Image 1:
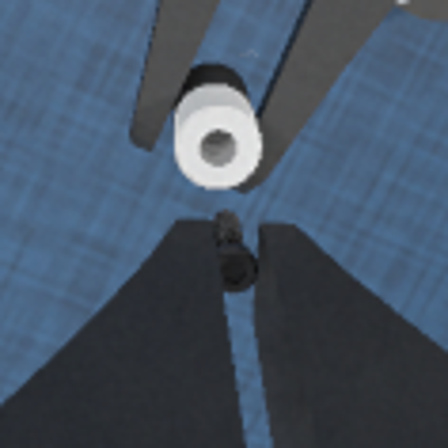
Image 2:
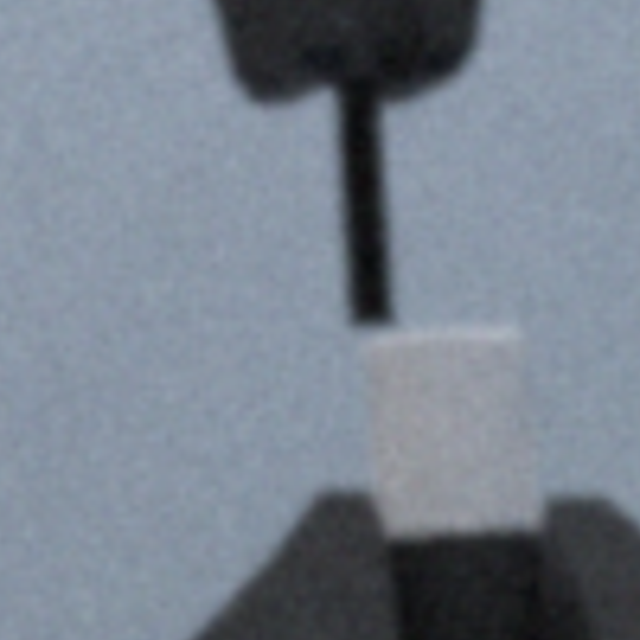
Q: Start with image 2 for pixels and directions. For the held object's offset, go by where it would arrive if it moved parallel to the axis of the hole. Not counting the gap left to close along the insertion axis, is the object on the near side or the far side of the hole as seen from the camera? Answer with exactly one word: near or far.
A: far
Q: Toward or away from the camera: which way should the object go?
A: Toward the camera
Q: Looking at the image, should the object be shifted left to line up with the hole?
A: No
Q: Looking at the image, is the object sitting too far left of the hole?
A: Yes
